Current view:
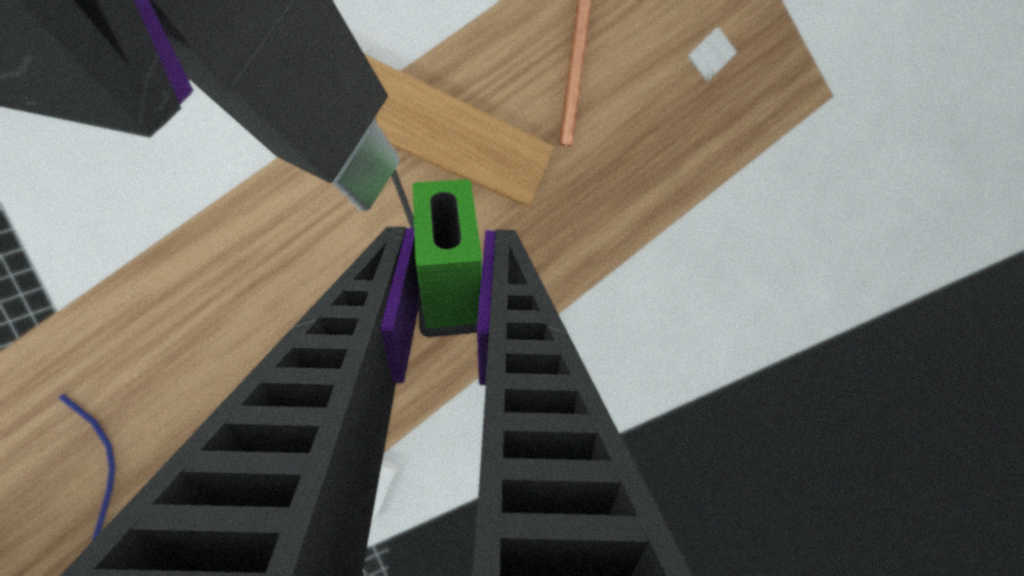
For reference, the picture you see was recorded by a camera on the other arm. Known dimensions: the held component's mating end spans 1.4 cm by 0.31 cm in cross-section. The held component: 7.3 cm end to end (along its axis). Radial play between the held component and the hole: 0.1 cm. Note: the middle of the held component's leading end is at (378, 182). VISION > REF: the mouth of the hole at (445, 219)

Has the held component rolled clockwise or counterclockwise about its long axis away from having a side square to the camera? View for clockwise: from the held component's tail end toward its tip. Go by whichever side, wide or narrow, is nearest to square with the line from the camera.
Counterclockwise
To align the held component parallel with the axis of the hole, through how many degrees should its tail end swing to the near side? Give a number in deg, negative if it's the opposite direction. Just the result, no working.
-20
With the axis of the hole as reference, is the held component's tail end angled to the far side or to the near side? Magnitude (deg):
Near side, 20 degrees
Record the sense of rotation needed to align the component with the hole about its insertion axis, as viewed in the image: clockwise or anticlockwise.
anticlockwise
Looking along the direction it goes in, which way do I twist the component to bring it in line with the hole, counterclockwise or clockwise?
Twist it 38° counterclockwise.
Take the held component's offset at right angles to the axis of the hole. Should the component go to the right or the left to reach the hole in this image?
The right
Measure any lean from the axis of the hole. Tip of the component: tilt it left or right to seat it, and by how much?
Left by 14°
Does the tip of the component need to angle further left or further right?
Further left
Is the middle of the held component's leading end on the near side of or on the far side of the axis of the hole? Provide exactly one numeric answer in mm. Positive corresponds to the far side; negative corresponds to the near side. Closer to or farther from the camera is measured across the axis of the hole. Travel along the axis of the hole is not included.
7
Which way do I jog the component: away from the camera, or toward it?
toward
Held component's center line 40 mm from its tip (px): (262, 41)
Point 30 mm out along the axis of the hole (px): (435, 85)
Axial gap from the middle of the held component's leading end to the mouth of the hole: 5 mm
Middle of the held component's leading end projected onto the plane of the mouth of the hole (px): (383, 202)
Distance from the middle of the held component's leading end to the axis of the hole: 14 mm
